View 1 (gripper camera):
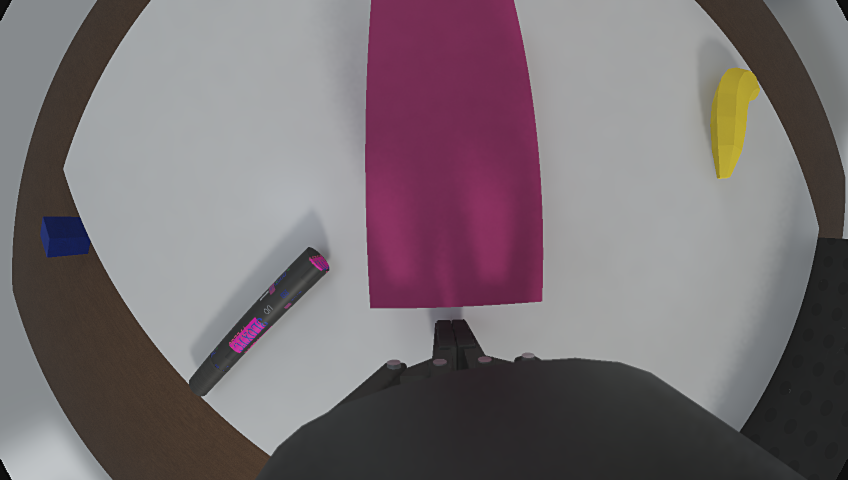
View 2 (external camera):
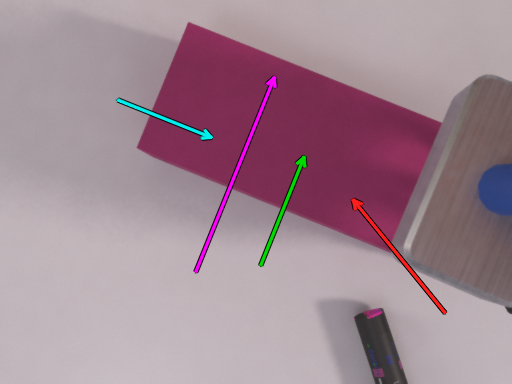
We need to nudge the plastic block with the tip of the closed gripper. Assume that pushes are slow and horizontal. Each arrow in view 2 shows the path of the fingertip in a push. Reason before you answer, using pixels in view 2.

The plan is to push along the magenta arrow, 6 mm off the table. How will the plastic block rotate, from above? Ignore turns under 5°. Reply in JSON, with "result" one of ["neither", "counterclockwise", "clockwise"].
Center of mass: (308, 149)
Path: (196, 271) to (274, 77)
Looking along the push, its line passes 31 mm left of the center of mass.
Pushing on the left turns it clockwise.
Answer: {"result": "clockwise"}
